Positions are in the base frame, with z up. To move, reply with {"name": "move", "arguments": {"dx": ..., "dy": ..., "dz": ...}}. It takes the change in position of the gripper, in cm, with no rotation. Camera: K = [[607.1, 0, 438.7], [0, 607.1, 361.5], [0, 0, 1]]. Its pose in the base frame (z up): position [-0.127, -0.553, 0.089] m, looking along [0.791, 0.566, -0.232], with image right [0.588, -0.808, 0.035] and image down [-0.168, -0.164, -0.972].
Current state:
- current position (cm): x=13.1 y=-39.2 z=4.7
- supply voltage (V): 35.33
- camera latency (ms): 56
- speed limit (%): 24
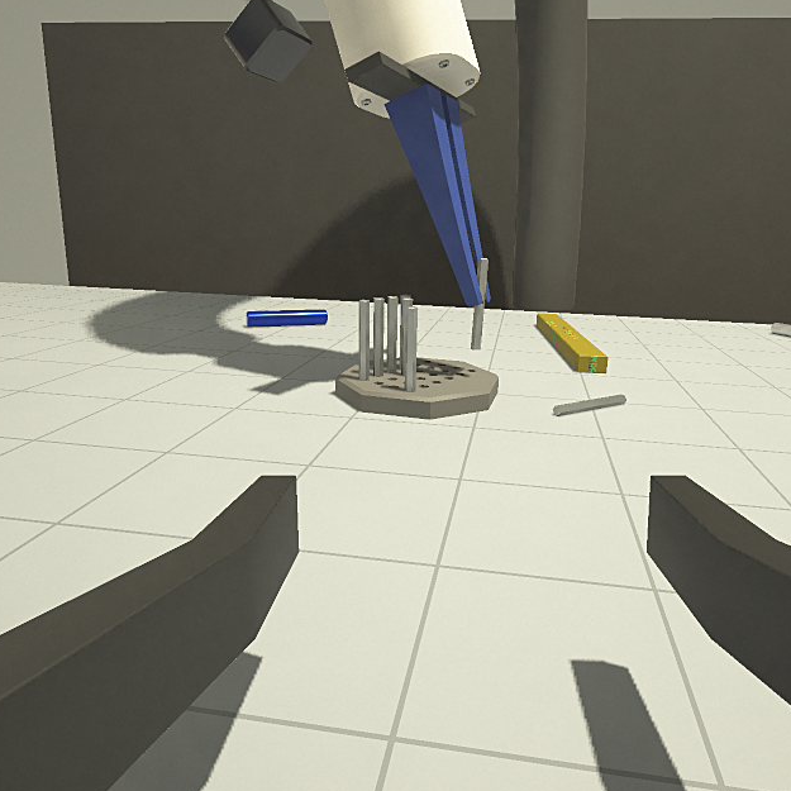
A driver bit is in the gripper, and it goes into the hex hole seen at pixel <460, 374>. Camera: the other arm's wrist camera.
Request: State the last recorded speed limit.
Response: 24%
